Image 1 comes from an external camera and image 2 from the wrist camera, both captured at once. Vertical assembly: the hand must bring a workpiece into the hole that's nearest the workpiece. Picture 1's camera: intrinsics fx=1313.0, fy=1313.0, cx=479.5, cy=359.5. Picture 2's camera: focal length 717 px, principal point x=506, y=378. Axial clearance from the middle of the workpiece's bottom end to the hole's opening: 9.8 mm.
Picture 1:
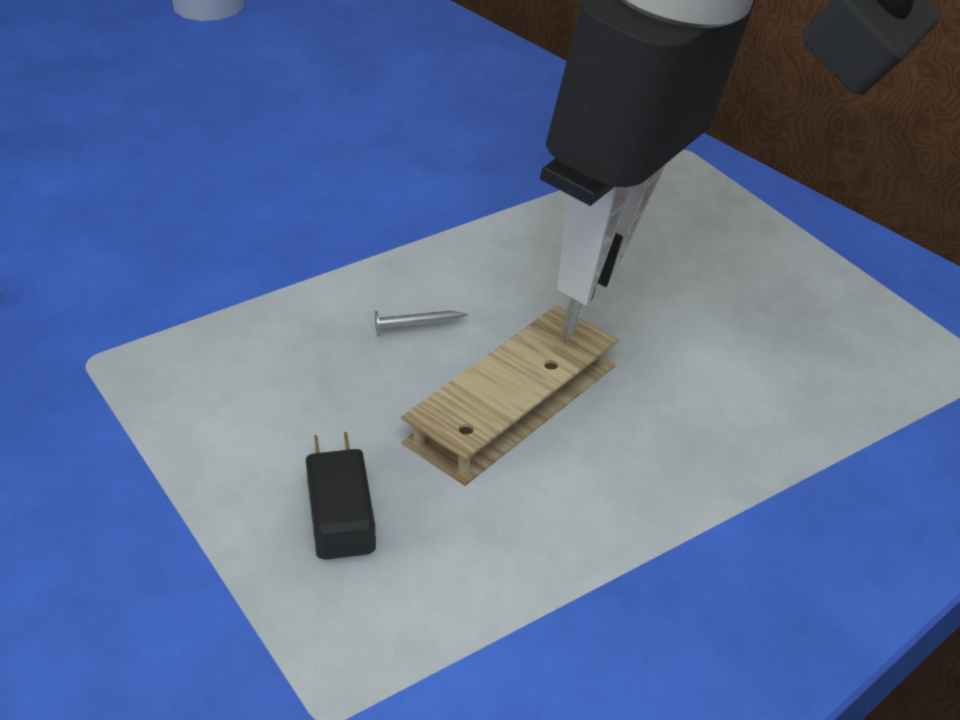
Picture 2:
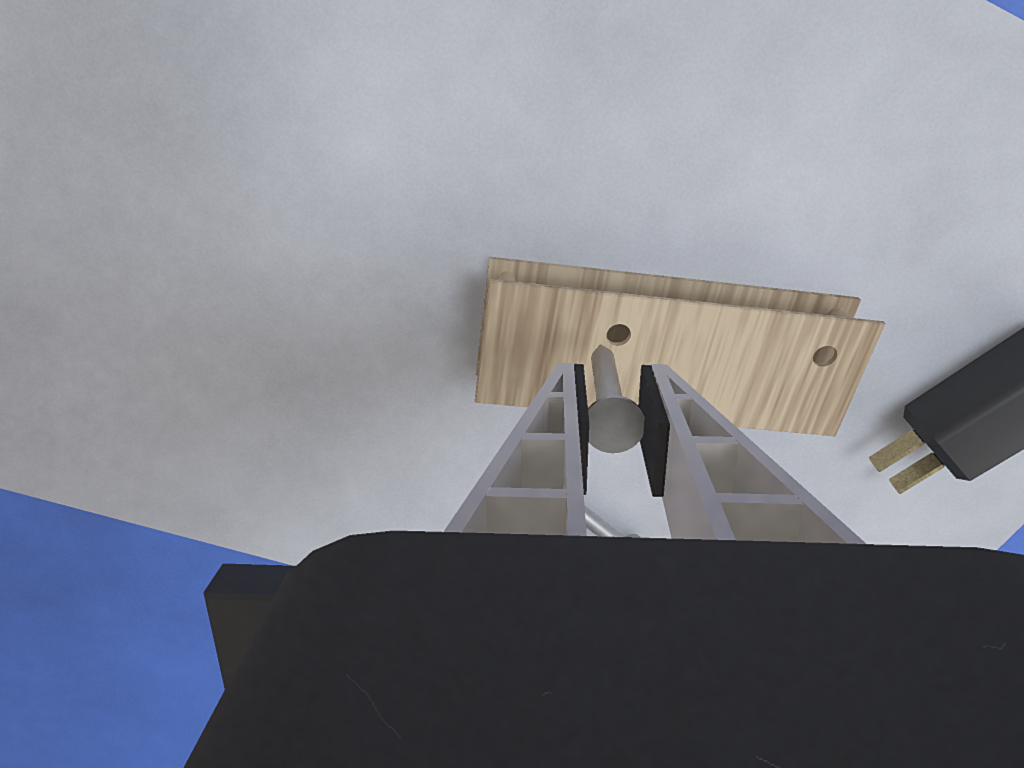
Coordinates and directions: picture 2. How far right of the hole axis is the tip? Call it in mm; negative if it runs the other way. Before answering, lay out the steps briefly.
Tip at x=600, y=345, hole at x=618, y=335
Gap along the axis ≈ 9.8 mm
Pushed straight in, it lands at x=595, y=328
Its miss has a component of 19.9 px left
Scale that way ≈ 3.79 px/mm
Offset = 19.9 / 3.79 = 5.3 mm
Answer: -5.3

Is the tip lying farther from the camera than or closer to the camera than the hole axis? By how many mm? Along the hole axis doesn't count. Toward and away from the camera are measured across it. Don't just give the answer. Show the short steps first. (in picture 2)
Picture 2: tip at x=600, y=345, hole at x=618, y=335
Picture 1: tip at x=563, y=342, hole at x=551, y=364
Let g be the gap along the axis, d the offset away from picture 2's camera, and s the offset to the right in picture 2
s ≈ -5.3 mm
In picture 2 it looks 1.2 mm out along the axis: 0.49 g + 0.87 d + 0.02 s = 1.2
In picture 1 it looks 10.3 mm out along the axis: 0.76 g + 0.12 d - 0.64 s = 10.3
Solving: g = 9.7 mm, d = -4.0 mm
Answer: 4.0 mm closer

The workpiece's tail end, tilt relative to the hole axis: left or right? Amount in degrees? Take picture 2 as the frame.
2° left

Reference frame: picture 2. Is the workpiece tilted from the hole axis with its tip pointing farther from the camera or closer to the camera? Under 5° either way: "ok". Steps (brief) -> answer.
If it were straight, the workpiece would be seen about 30° from end-on
It's seen about 21° from end-on
Its tail end leans 30 - 21 = 9° closer to the camera, so its tip points farther from the camera
Answer: Farther
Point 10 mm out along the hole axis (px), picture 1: x=552, y=348
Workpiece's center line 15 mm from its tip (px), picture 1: x=571, y=317
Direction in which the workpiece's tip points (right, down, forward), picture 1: [-0.18, 0.74, 0.65]
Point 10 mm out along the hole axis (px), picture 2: x=624, y=353
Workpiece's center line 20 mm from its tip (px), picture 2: x=605, y=376
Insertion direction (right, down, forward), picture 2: [-0.02, -0.52, 0.85]
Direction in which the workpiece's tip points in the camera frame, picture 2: [0.06, -0.39, 0.92]
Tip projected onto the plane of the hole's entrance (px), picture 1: x=562, y=359
